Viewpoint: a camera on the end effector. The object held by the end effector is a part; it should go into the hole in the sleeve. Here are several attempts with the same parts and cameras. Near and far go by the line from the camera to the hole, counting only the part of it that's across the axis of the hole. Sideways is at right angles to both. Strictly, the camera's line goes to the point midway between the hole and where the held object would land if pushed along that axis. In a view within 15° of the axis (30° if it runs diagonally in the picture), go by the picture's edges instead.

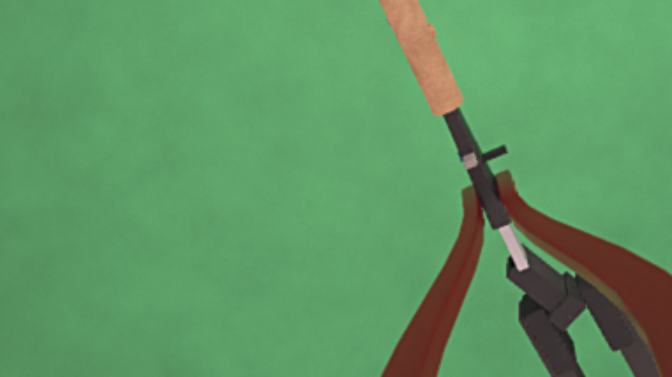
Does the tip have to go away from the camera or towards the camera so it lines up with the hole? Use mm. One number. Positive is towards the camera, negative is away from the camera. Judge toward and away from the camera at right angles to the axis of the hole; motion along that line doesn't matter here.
-12

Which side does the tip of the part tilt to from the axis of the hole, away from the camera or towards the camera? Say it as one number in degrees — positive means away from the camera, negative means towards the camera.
15

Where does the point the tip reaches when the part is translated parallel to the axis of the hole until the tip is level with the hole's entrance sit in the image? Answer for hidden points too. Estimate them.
(525, 265)

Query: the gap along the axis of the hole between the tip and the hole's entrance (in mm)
1 mm

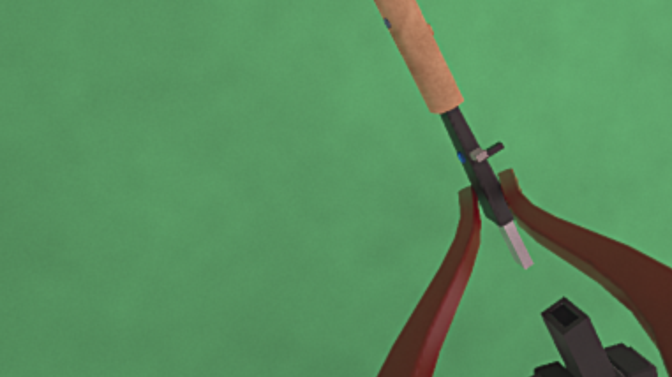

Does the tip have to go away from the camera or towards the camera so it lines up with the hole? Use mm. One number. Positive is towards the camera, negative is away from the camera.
29

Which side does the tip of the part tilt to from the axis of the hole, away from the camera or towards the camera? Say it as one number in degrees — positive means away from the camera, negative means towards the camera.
0

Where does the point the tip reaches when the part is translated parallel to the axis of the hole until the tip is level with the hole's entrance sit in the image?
(524, 263)

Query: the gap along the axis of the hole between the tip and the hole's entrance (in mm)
0 mm

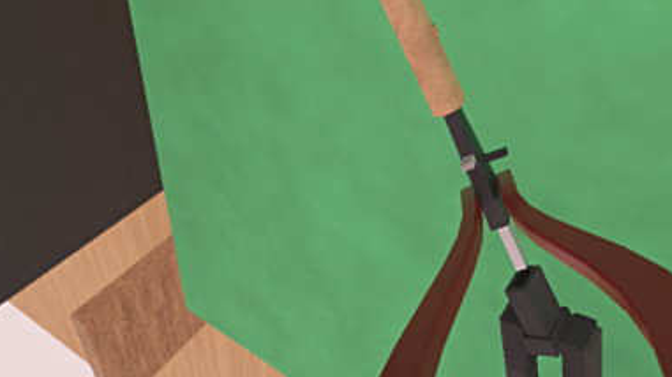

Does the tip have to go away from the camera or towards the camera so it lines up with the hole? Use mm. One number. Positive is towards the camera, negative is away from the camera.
-6

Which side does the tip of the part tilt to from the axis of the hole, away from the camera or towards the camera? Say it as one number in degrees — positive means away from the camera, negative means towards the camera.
0

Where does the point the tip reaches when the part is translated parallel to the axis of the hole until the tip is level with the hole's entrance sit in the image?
(532, 284)

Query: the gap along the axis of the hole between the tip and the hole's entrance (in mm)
8 mm

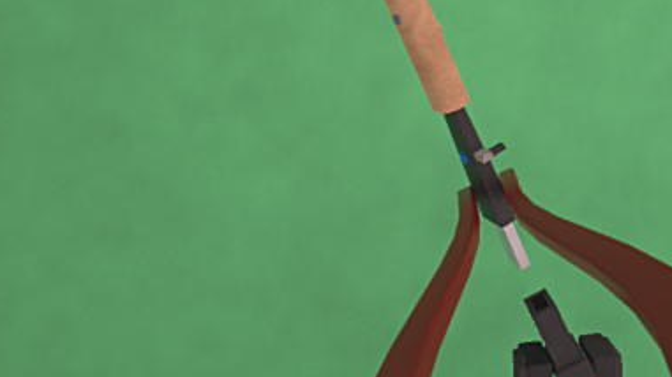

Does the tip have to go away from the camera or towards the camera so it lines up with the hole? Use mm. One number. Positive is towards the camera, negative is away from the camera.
2

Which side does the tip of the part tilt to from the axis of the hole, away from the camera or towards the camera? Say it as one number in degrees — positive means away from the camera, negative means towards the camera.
6

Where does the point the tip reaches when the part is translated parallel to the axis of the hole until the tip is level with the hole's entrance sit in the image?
(537, 299)

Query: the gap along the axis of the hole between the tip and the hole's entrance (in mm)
12 mm

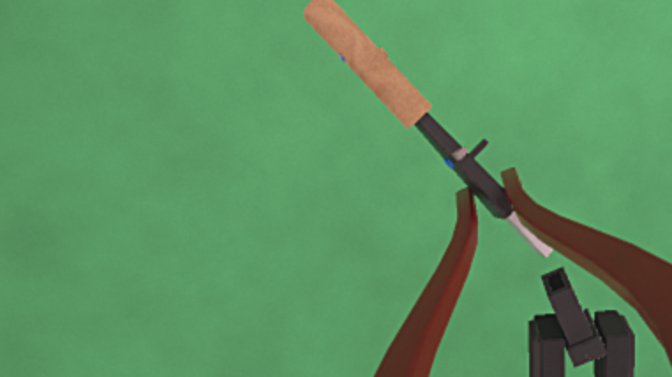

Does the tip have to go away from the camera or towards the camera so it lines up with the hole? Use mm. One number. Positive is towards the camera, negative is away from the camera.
-5

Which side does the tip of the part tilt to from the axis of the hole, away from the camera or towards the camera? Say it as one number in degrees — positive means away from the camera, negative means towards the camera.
-11

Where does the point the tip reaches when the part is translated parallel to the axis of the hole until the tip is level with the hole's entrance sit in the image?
(563, 290)

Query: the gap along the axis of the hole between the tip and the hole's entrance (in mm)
13 mm

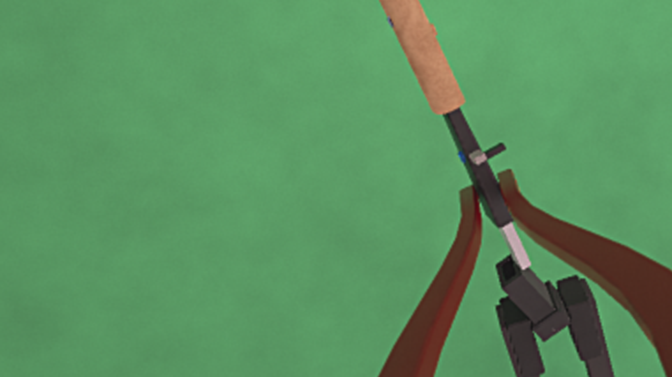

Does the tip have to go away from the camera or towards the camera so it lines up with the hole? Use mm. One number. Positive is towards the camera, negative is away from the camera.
-6

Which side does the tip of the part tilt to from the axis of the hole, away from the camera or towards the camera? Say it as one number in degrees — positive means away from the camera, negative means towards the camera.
-4

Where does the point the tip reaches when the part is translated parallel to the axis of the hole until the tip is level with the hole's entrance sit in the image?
(527, 268)

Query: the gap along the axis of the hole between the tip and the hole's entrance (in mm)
2 mm

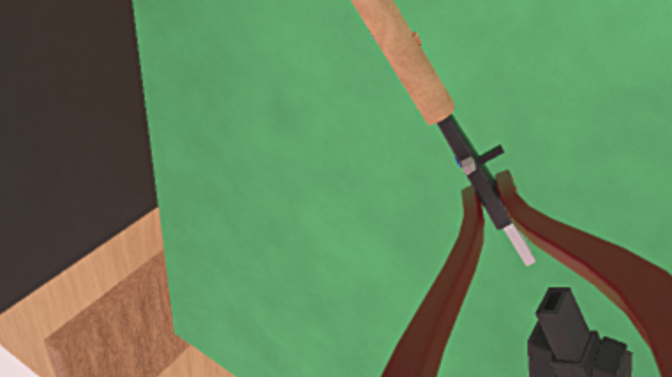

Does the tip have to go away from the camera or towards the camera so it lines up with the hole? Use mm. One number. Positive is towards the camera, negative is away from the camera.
-2

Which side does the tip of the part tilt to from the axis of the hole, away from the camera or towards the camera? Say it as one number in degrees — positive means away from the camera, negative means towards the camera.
3

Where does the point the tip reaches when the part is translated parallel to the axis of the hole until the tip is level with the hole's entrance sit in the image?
(551, 304)

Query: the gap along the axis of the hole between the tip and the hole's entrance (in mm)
17 mm

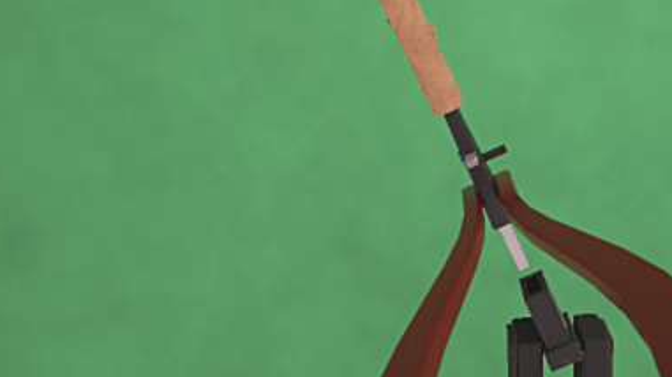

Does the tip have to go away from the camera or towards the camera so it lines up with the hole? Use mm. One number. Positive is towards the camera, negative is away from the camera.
0

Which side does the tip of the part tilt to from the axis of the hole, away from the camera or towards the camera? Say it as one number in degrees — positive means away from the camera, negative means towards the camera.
0

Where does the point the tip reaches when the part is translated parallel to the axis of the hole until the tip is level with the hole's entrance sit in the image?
(533, 284)

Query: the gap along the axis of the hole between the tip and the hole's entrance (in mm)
8 mm
